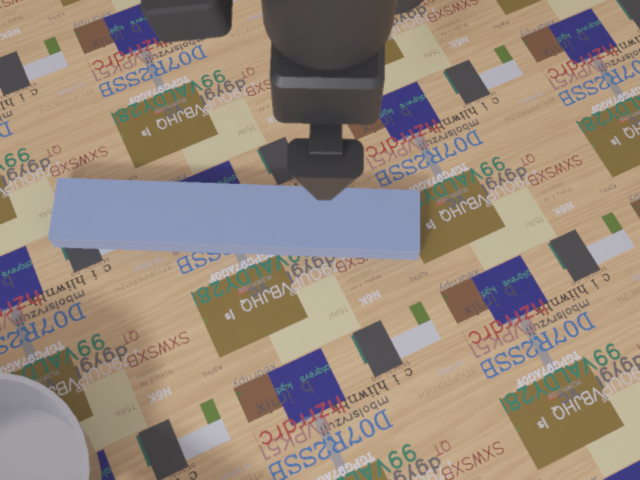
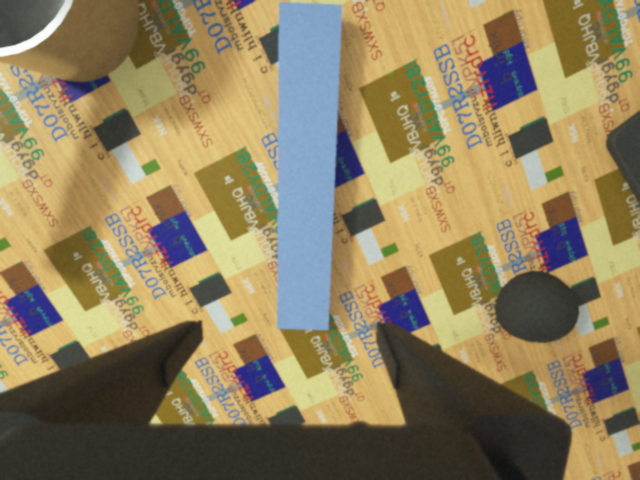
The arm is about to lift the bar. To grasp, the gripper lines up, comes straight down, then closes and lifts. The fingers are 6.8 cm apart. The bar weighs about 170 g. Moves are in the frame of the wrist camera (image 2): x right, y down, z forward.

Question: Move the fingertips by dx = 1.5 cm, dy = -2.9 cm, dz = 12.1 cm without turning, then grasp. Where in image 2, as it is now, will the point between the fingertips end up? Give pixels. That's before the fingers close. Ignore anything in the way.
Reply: (324, 248)

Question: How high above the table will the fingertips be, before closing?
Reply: 1.4 cm

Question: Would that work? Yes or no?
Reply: No

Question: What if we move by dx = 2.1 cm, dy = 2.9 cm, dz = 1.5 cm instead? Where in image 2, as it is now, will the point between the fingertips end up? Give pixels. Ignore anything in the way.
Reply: (340, 385)

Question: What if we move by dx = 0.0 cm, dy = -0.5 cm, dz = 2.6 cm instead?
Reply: (295, 303)

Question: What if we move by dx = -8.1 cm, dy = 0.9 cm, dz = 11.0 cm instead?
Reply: (202, 297)

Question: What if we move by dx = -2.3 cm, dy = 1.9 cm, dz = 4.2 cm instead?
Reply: (255, 341)
